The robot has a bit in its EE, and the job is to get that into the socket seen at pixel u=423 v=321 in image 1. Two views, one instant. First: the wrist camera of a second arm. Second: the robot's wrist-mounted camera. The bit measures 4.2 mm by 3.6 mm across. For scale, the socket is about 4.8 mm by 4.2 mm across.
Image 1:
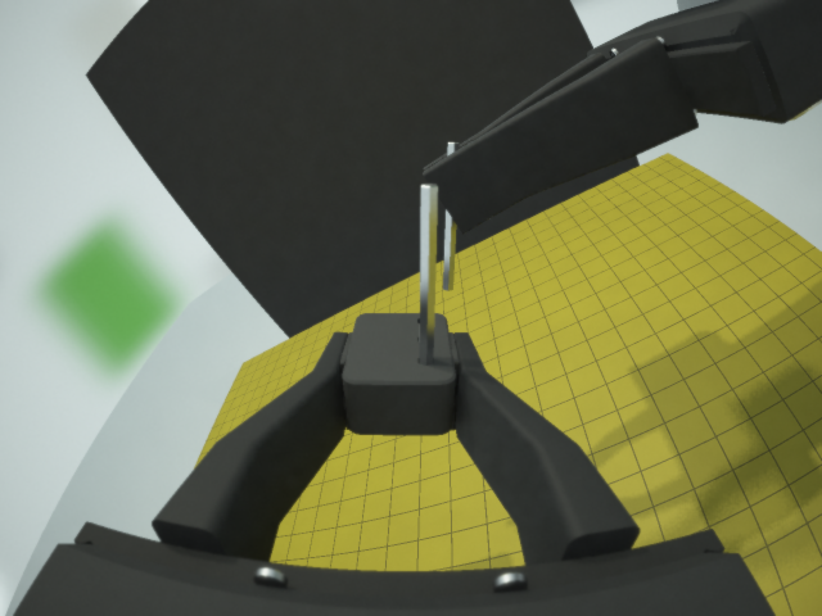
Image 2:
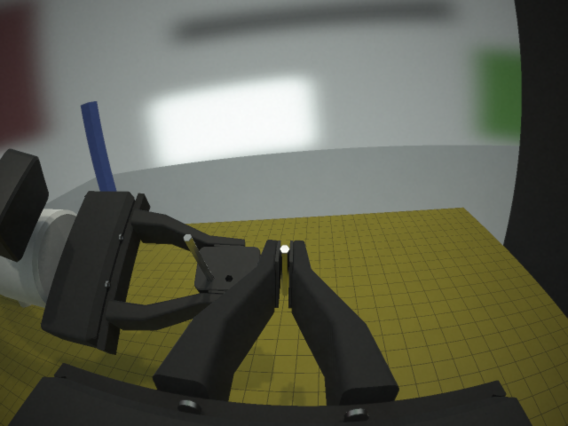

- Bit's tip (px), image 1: (447, 289)
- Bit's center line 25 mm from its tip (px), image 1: (451, 219)
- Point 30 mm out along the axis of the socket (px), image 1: (425, 226)
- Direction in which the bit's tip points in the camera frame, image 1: [-0.01, 0.90, 0.44]
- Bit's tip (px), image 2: (285, 292)
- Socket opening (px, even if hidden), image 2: (248, 278)
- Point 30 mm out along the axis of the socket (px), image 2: (240, 254)
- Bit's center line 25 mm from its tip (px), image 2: (284, 274)
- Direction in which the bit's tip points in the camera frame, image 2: [0.01, 0.58, 0.81]
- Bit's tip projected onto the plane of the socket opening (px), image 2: (285, 293)
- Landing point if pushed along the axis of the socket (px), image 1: (447, 293)
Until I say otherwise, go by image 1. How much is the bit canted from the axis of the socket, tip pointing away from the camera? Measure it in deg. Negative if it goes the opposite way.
0
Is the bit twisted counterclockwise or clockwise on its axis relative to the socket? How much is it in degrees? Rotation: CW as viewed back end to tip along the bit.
Can't tell exactly from this view: probably between 15 deg clockwise and 17 deg counterclockwise. I'd look again from closer, or from another side.
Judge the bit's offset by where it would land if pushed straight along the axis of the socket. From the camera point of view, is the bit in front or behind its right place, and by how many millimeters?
Behind, 21.4 mm
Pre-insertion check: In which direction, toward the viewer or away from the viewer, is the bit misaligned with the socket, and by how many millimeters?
Away from the viewer, 21.4 mm
